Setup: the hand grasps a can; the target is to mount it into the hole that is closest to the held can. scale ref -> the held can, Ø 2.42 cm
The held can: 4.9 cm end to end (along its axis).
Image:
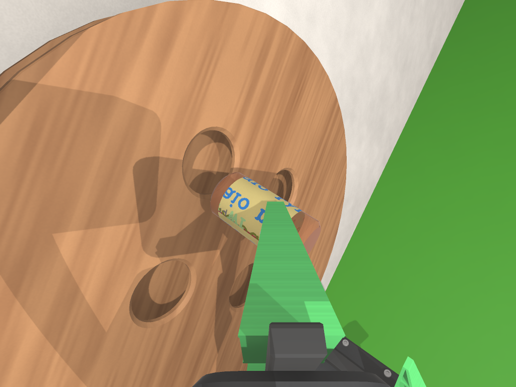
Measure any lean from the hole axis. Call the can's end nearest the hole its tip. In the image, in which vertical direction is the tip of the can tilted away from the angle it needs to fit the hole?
Up
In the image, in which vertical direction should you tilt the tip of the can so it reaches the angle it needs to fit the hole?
Down
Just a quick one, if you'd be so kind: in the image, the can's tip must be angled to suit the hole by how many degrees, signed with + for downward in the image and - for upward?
+11°
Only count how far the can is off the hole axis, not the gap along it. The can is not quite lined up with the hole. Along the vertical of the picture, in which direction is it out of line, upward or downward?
Downward
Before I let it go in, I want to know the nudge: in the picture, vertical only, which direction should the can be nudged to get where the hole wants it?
Up
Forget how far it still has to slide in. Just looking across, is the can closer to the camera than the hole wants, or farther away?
farther away
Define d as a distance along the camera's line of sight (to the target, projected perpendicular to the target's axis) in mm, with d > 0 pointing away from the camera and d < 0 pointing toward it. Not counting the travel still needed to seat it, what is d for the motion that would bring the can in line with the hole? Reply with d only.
-3.7
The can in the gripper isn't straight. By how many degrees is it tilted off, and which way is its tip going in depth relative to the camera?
12°, tip toward the camera
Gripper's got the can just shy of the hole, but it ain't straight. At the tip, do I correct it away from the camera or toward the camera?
Away
